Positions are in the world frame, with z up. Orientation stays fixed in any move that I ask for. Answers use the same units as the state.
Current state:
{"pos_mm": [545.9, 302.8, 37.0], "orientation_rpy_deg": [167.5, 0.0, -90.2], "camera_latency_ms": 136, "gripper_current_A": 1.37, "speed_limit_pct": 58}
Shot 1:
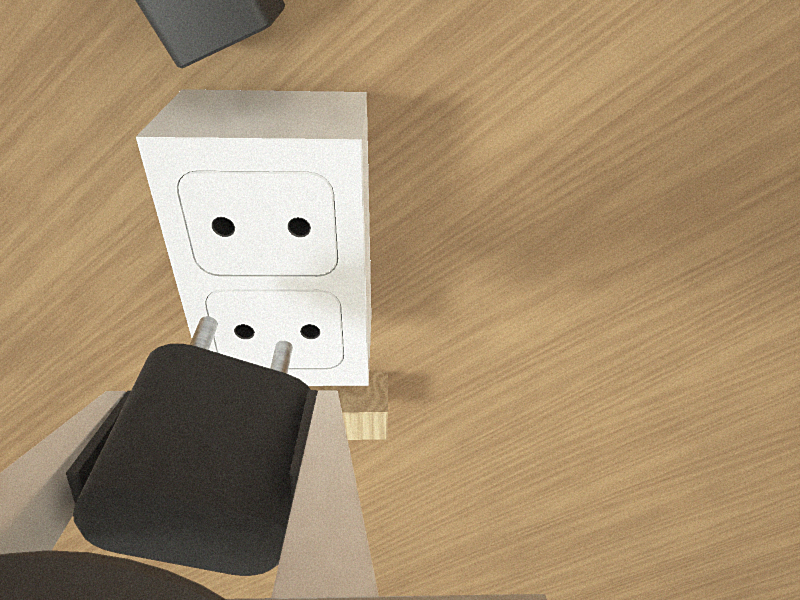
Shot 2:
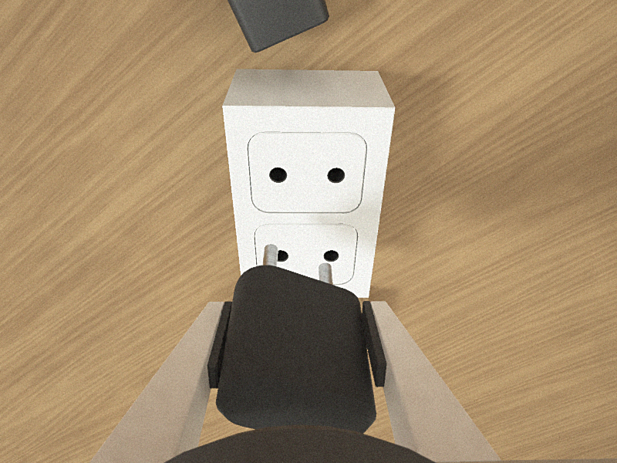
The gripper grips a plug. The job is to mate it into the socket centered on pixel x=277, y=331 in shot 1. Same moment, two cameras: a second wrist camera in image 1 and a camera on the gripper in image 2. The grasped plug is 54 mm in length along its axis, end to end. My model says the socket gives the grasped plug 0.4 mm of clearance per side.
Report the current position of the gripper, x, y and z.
[545.9, 302.8, 37.0]
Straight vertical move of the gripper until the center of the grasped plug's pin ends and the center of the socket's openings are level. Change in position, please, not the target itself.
[0.0, 0.0, -18.1]
